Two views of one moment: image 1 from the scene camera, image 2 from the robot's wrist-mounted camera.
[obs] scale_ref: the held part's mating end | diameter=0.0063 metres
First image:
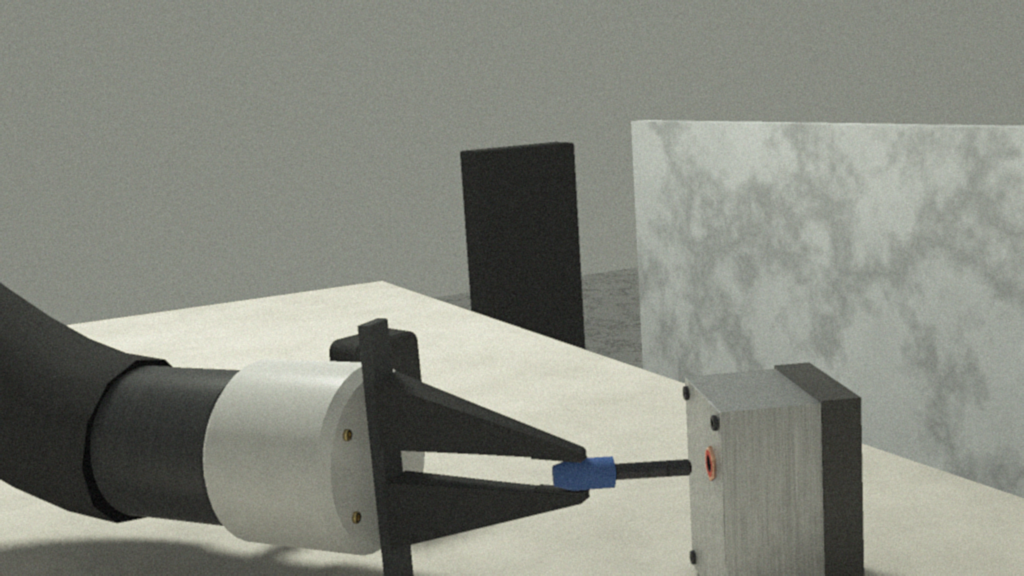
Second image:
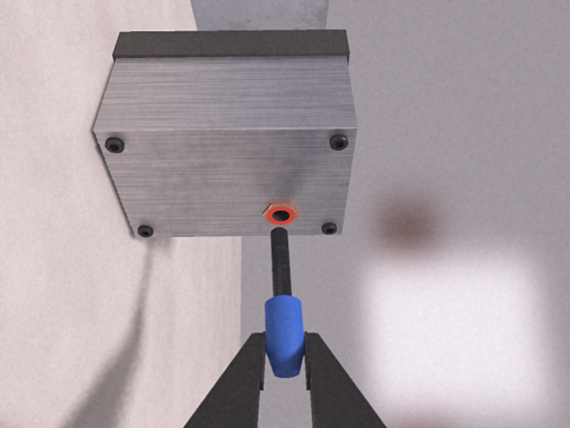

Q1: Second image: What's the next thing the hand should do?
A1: Shift the held part 0.8 mm right. Then slide it straight in.
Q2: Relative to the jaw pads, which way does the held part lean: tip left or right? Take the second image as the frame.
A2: left
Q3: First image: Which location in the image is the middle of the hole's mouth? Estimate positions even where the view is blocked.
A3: (708,463)
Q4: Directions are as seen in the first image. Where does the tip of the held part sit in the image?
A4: (690,467)
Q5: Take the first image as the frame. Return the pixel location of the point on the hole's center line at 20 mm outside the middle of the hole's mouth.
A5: (657,468)
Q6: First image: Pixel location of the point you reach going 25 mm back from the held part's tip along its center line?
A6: (626,471)
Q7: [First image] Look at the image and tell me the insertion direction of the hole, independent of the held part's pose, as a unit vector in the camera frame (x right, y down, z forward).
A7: [0.99, -0.08, 0.09]
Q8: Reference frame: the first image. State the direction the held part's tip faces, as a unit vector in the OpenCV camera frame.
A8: [0.99, -0.05, 0.10]
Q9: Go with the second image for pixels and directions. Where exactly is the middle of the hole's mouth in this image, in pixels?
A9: (280,215)
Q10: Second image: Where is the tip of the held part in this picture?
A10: (278,230)
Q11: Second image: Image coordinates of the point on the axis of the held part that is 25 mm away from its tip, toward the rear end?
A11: (282,291)
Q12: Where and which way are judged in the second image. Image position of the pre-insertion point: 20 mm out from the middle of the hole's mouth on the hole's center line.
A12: (281,260)
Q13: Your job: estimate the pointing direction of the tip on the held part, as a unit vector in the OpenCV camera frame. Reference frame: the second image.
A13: [-0.05, -0.78, 0.62]
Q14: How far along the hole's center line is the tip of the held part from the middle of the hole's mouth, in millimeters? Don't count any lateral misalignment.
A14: 7.1 mm
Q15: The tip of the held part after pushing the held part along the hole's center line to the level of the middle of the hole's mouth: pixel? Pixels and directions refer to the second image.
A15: (278,215)
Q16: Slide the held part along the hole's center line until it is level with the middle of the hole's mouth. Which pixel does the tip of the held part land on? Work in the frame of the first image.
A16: (708,465)
